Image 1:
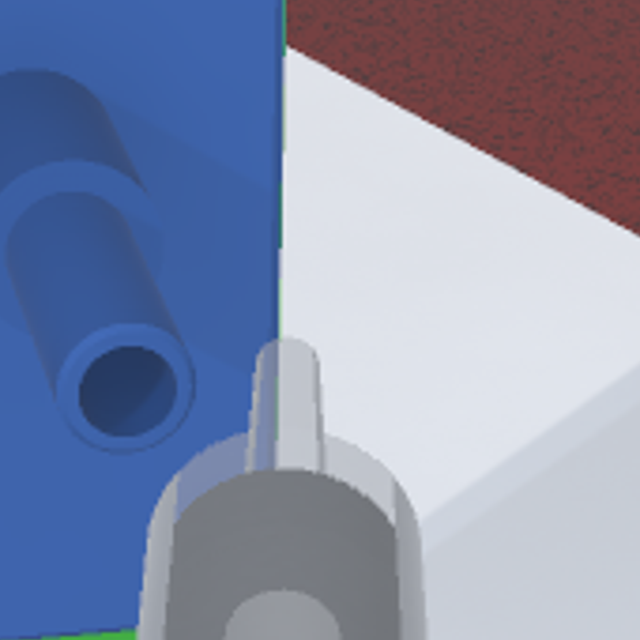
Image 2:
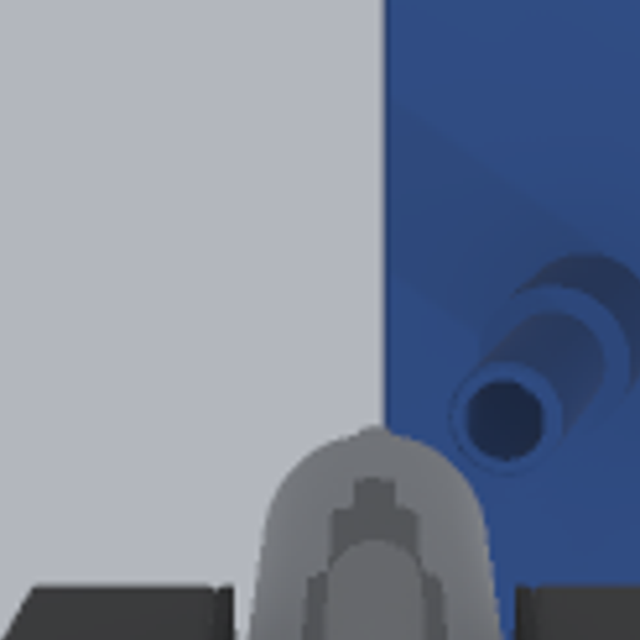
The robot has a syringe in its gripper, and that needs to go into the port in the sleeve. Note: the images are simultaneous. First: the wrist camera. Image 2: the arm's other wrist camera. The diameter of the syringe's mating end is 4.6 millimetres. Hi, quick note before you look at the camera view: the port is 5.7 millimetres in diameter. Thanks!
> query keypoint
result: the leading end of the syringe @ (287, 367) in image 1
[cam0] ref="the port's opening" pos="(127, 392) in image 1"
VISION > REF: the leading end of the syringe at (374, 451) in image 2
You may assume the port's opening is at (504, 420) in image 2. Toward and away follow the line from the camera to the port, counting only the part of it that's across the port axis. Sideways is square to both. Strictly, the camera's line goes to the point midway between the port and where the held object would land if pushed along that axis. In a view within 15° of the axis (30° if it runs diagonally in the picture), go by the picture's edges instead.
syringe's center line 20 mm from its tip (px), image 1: (284, 525)
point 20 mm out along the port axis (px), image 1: (195, 554)
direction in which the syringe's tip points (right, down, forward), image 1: [0.01, -0.52, 0.86]
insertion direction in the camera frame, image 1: [-0.21, -0.52, 0.83]
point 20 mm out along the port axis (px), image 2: (447, 486)
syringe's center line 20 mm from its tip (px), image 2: (374, 529)
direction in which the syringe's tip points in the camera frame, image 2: [0.00, -0.25, 0.97]
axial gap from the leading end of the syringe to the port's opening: 2.8 mm
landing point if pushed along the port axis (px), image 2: (383, 442)
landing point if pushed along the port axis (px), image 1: (277, 347)
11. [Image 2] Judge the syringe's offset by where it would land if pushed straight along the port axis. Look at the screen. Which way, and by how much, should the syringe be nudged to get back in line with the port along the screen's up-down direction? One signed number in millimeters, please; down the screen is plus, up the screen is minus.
-2.1 mm
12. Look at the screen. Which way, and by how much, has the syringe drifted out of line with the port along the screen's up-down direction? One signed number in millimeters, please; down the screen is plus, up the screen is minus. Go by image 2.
+2.1 mm
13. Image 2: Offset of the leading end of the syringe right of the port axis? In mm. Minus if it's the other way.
-8.7
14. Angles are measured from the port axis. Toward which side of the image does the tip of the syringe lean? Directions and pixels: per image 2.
Left
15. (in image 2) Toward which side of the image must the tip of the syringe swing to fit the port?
Right
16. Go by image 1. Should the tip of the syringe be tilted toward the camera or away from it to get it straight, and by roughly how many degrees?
Toward the camera, 6.2°
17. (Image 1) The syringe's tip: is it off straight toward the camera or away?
Away, by 6.2°.
